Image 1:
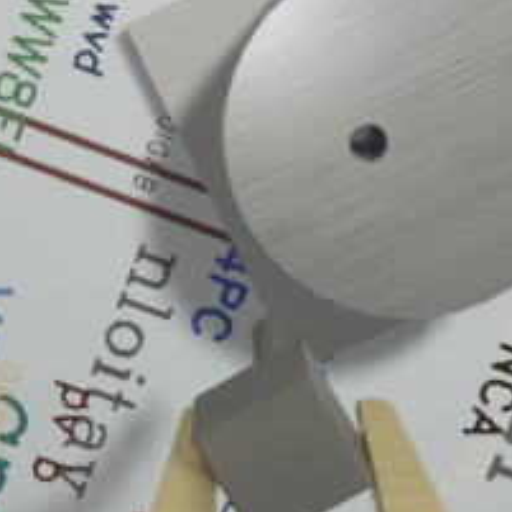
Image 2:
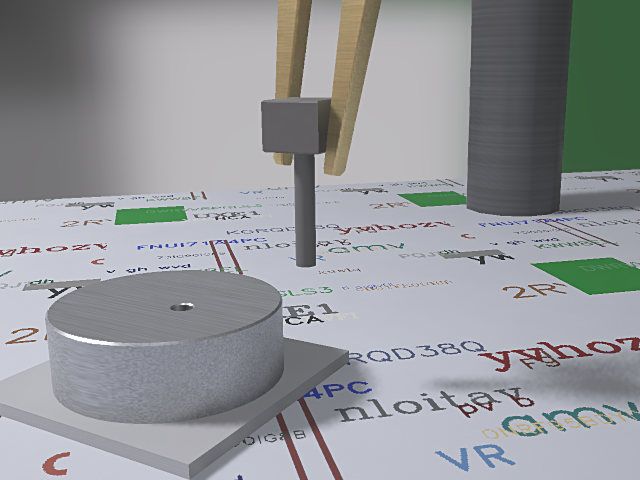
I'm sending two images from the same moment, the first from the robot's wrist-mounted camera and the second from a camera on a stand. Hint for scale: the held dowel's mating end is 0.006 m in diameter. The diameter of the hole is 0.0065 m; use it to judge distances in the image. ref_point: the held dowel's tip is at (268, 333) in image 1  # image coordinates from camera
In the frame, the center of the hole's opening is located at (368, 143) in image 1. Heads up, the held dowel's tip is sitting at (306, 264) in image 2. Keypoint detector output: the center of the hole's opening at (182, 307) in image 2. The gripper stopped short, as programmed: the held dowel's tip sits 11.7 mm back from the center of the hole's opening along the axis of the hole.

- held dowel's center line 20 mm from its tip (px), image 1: (273, 378)
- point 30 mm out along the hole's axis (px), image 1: (395, 176)
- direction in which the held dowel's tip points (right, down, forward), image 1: [-0.01, -0.12, 0.99]
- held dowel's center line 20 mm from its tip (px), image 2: (304, 197)
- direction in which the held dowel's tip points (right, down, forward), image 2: [0.01, 0.97, 0.24]
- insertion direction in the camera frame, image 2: [0.01, 0.97, 0.24]
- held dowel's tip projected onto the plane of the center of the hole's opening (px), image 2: (306, 302)
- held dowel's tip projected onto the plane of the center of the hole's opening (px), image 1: (265, 311)
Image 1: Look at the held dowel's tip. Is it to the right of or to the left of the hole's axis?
left
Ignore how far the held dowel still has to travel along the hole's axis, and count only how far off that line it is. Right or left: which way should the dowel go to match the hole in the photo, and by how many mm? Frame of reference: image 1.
Right, 27.9 mm
